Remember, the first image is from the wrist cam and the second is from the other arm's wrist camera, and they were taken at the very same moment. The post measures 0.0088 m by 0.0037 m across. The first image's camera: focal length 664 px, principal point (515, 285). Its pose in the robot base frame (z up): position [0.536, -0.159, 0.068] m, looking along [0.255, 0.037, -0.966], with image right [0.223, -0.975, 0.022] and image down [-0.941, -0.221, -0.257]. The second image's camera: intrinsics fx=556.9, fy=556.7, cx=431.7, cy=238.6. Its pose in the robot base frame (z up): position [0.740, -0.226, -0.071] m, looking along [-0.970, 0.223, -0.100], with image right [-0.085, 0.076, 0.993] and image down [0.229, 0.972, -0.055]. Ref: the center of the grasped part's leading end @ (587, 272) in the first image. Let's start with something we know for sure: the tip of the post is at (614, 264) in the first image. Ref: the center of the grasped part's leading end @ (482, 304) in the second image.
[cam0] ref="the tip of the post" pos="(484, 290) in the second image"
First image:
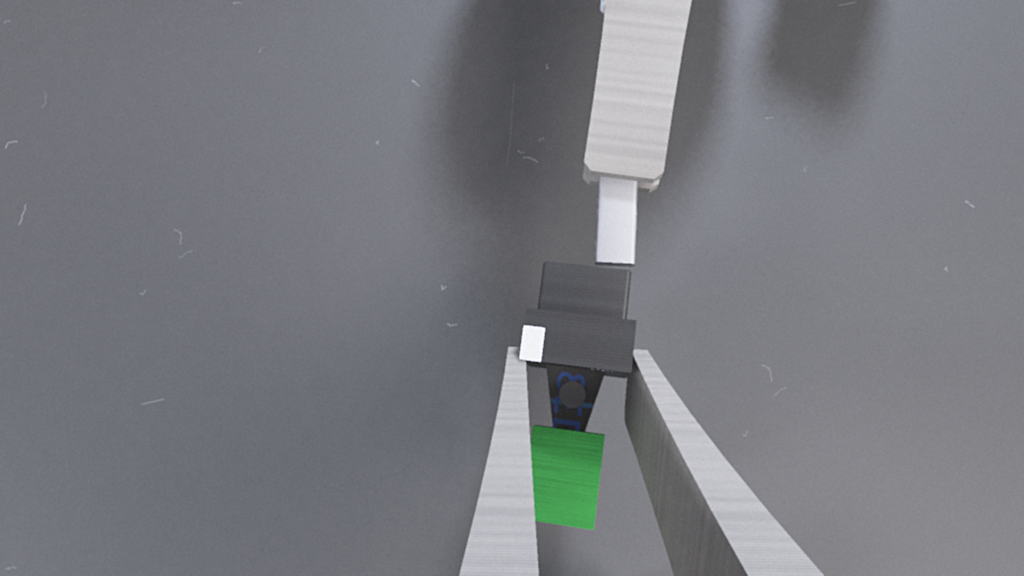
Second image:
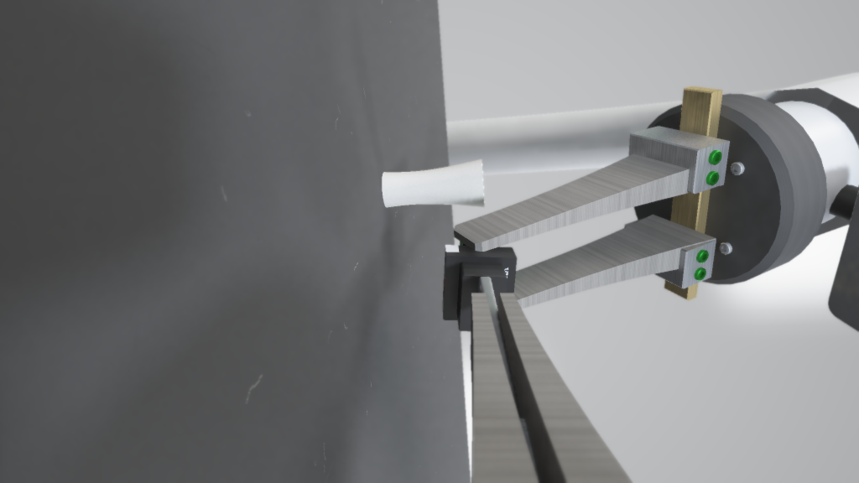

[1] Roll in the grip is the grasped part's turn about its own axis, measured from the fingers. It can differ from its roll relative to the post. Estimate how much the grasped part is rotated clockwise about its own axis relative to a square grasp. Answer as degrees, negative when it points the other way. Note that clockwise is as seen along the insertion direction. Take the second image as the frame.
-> -7
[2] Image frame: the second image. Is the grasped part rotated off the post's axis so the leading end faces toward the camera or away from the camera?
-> toward
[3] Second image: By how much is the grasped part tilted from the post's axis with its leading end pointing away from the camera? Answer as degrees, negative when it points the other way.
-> -4
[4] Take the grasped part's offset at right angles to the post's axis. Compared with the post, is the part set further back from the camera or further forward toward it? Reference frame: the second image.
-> Further back
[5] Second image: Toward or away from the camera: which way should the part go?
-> Toward the camera
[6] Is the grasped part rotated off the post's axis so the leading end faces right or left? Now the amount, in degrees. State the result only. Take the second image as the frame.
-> right, 1°
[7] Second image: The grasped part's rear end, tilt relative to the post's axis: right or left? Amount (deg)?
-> left, 1°
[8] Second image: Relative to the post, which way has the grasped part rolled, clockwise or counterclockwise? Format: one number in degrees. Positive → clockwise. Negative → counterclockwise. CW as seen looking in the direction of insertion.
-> -2
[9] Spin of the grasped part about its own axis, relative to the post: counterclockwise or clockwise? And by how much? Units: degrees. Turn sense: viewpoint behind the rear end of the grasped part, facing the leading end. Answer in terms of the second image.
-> counterclockwise, 2°
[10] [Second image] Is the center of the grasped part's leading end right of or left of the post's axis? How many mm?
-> left, 1.3 mm
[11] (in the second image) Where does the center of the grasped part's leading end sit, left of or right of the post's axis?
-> left
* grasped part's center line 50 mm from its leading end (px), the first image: (560, 504)
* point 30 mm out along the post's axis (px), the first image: (609, 401)
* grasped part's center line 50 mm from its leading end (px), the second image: (470, 249)
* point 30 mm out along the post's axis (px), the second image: (476, 250)
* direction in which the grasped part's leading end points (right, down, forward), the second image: [0.01, 0.31, -0.95]
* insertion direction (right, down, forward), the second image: [0.00, 0.37, -0.93]
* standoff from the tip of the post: 2.1 mm
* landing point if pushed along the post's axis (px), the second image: (483, 307)
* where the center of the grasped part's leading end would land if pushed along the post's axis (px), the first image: (587, 263)
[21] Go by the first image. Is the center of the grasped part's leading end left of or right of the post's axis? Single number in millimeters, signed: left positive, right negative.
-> 5.9
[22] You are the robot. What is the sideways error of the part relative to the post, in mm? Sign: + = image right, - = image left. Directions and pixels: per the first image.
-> -5.9 mm
